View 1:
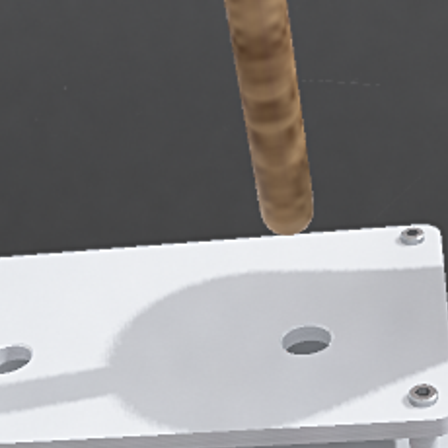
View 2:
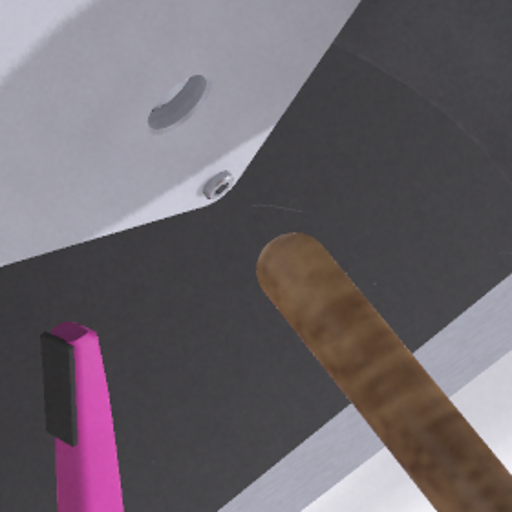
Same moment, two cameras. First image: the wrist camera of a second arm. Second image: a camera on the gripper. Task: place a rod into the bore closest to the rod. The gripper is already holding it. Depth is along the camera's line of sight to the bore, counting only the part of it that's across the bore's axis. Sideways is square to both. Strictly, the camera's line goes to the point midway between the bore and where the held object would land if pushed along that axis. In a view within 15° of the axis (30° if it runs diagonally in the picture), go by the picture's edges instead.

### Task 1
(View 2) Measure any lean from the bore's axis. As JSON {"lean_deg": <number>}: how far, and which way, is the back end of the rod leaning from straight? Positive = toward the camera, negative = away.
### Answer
{"lean_deg": 2}
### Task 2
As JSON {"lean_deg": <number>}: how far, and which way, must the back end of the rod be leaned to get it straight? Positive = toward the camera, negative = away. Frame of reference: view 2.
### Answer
{"lean_deg": -2}
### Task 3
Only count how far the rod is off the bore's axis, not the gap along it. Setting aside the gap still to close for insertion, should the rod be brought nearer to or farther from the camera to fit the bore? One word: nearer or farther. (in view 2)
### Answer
nearer
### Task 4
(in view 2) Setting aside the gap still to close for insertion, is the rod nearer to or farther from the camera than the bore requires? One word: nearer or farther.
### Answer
farther
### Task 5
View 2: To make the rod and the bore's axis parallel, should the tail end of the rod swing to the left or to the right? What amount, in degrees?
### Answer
0 degrees
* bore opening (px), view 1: [306, 338]
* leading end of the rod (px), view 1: [290, 232]
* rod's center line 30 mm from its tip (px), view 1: [262, 43]
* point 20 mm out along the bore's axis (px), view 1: [294, 238]
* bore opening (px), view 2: [179, 105]
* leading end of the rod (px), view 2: [272, 243]
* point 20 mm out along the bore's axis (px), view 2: [271, 218]
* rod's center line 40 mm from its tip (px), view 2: [481, 502]
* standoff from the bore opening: 22.3 mm
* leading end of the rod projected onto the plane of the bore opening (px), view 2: [170, 117]
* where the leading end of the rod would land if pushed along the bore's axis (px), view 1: [304, 345]
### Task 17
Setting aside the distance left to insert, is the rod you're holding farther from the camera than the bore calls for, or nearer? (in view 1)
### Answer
Nearer
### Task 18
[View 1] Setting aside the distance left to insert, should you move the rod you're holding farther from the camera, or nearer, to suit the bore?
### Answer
Farther
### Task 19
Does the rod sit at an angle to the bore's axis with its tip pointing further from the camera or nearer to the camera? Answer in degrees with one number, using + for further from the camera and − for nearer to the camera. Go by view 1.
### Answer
-1
